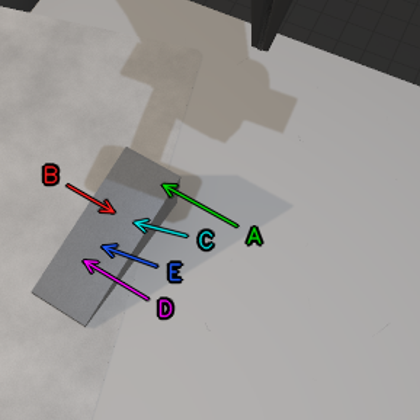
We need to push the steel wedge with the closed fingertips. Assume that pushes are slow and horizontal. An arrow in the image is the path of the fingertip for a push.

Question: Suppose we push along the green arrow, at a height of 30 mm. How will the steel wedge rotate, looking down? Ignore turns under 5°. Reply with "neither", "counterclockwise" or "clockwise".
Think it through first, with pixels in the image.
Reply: The push goes from [236, 226] to [163, 185].
In the image, it goes mostly left.
The center of mass is at [119, 221]. Projected to the push's height, it's at [119, 207].
The push's line passes above the center of mass.
Pushing left, above the center of mass, turns it counterclockwise.
Answer: counterclockwise
